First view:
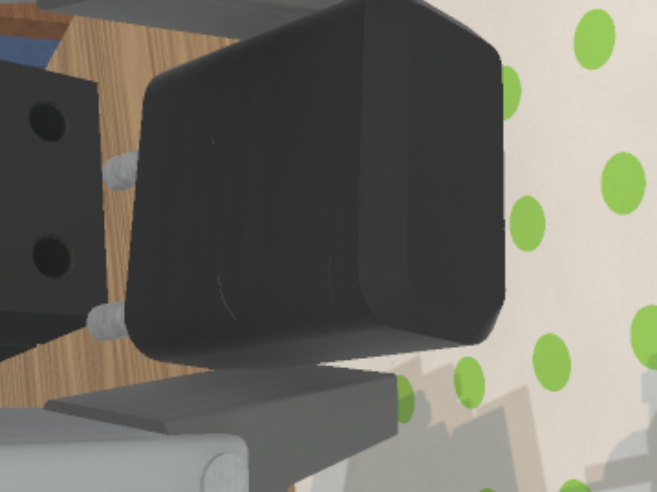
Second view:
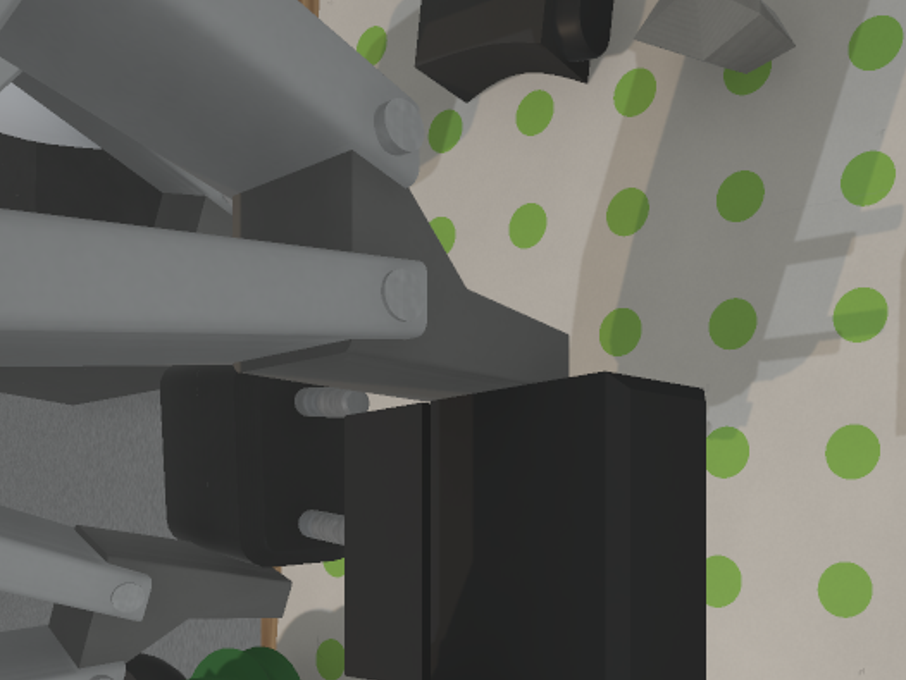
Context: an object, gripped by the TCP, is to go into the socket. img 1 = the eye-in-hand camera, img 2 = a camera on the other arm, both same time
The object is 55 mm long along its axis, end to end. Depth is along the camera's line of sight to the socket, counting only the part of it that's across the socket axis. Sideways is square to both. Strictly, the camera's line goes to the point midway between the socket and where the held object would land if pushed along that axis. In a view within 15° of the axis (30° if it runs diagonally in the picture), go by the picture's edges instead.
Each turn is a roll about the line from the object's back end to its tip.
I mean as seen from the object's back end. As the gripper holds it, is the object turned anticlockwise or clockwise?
Clockwise
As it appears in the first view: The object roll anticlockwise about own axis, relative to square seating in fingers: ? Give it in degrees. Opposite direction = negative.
-14
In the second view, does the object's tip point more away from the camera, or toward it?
Toward
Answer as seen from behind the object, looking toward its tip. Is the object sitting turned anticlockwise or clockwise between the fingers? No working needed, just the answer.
Clockwise
